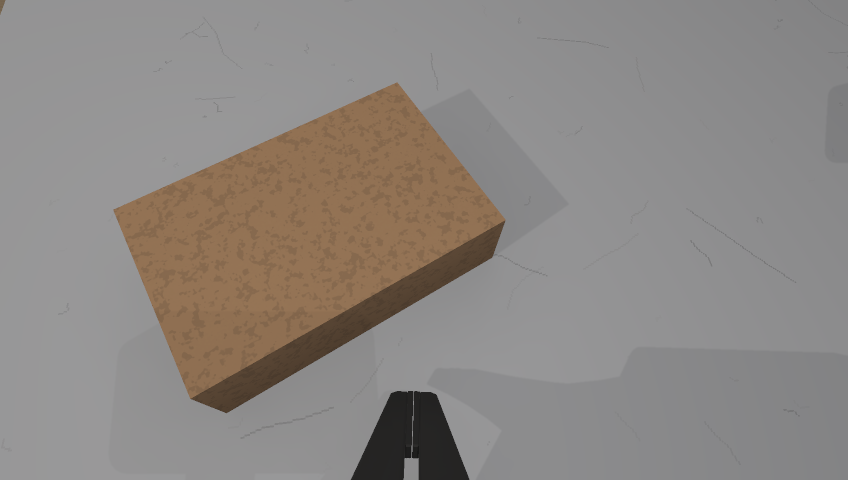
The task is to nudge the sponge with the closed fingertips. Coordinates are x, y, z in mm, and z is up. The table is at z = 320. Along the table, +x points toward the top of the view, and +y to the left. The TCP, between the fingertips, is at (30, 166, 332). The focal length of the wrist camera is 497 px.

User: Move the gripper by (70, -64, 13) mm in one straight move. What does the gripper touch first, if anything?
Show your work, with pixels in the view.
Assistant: Path of the gripper's tip: (413, 396) to (592, 190)
Height above the table: 12 mm to 25 mm
Nothing is in the way.
Answer: Nothing
